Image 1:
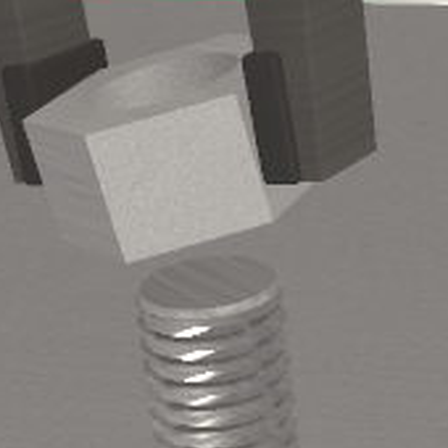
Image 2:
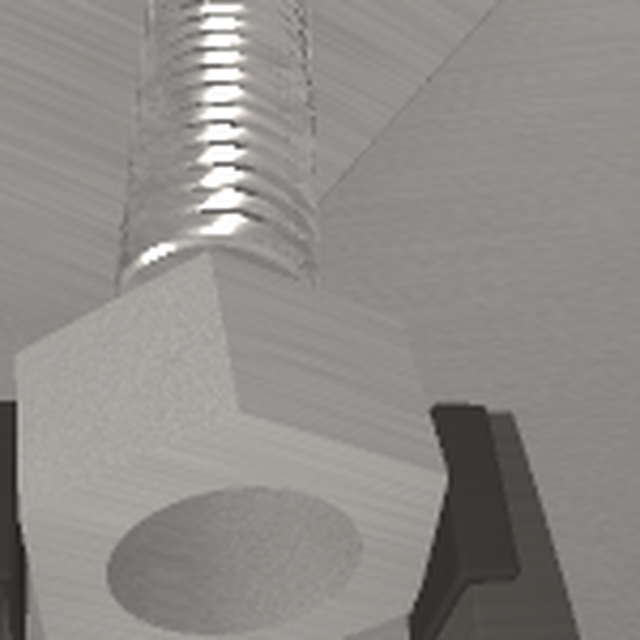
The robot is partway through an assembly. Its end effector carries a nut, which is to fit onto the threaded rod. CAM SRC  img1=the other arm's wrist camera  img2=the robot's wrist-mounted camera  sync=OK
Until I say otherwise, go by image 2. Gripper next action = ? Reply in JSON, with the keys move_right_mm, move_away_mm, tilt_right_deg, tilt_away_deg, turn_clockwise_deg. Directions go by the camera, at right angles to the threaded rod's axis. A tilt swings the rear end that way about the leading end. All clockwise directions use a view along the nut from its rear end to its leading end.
{"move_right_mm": 0.0, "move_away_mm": 0.0, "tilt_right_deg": -9, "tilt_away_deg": 5, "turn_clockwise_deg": 0}

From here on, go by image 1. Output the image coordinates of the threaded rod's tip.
(208, 281)

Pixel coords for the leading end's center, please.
(199, 202)

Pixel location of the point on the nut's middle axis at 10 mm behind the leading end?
(177, 131)

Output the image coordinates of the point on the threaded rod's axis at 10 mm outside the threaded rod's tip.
(200, 210)

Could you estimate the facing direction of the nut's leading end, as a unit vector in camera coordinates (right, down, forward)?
[0.26, 0.93, 0.27]

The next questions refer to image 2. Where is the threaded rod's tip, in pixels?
(215, 314)

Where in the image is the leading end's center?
(210, 407)

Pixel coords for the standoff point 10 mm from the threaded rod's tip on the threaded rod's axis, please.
(211, 398)

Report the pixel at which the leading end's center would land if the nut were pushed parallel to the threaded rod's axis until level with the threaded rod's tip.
(215, 314)

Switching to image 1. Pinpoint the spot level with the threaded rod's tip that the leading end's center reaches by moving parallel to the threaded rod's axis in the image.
(208, 281)

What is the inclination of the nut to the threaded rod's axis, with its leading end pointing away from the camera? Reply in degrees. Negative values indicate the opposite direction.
-1

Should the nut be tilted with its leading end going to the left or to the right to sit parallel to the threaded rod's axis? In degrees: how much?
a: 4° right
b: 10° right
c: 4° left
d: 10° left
d
